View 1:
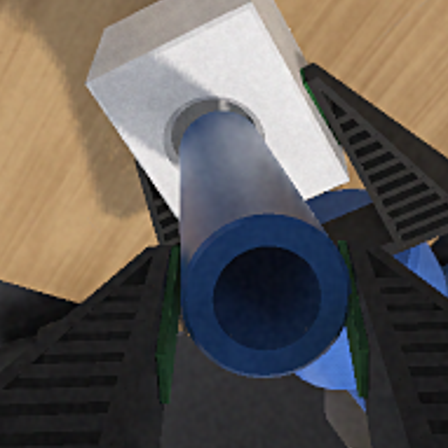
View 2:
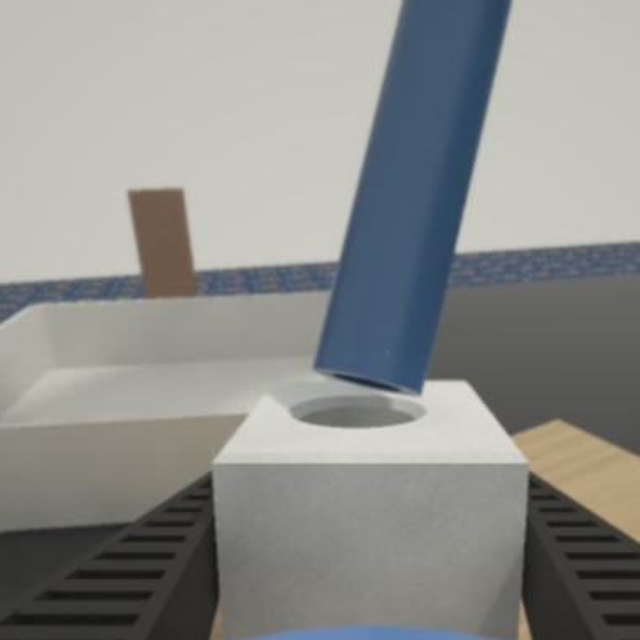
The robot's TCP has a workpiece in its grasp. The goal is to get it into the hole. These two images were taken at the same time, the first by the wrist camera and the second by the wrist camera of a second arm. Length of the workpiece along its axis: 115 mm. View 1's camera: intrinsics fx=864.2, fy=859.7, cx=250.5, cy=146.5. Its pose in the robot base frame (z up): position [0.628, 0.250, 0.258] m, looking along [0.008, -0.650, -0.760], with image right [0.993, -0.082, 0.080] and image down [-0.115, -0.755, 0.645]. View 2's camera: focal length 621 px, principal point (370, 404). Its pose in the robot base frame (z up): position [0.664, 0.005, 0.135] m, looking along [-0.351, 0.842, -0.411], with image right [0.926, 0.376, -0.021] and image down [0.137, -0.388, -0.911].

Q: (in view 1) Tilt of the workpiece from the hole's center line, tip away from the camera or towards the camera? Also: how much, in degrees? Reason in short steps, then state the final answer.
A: Tip at (221, 152)
50 mm back along its center line: (234, 191)
If it were straight, that would be at (217, 273)
The difference has a component of 72.7 px towards the camera
At about 4.01 px/mm, that's 72.7 / 4.01 = 18.1 mm
Its tail end leans asin(18.1 / 50) = 21° that way, so its tip points away from the camera
Answer: Away, 21°

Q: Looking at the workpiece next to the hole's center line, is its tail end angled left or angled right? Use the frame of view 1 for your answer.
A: Right

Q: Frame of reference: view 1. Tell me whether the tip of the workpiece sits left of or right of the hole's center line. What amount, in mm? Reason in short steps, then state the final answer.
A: Tip at (221, 152), hole at (214, 141)
Gap along the axis ≈ 5.6 mm
Pushed straight in, it lands at (222, 141)
Its miss has a component of 7.9 px right
Scale that way ≈ 3.82 px/mm
Offset = 7.9 / 3.82 = 2.1 mm
Answer: Right, 2.1 mm

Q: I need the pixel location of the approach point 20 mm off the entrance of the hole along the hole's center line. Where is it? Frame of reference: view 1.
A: (212, 182)

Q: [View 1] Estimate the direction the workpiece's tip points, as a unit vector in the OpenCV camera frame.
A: [-0.08, -0.15, 0.98]

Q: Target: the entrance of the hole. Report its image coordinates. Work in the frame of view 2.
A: (357, 410)

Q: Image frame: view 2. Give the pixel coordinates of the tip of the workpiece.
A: (366, 382)

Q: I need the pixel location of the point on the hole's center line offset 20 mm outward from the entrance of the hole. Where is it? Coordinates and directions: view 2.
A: (357, 305)

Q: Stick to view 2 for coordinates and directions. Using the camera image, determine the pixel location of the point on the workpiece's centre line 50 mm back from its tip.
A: (425, 134)

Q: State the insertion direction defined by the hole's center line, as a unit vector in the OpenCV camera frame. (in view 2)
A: [0.00, 0.97, 0.23]

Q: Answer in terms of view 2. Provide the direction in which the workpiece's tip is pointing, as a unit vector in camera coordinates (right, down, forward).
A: [-0.23, 0.97, -0.07]

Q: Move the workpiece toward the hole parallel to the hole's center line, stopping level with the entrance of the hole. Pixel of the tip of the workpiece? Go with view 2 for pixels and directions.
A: (366, 411)
